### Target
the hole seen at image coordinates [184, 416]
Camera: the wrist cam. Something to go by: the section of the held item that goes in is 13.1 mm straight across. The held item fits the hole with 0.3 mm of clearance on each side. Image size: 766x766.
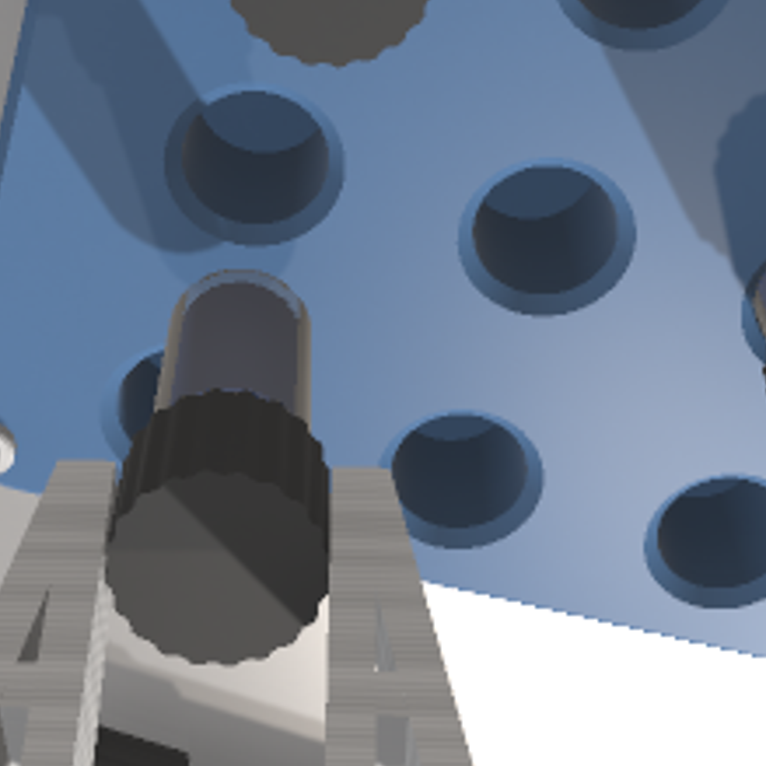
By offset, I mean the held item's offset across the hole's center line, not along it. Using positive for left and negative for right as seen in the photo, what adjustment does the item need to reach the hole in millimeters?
+4.2 mm
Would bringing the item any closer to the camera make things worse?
Yes
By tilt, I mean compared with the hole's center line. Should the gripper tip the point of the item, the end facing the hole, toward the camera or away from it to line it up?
Toward the camera
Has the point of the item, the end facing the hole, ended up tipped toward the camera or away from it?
Away from it
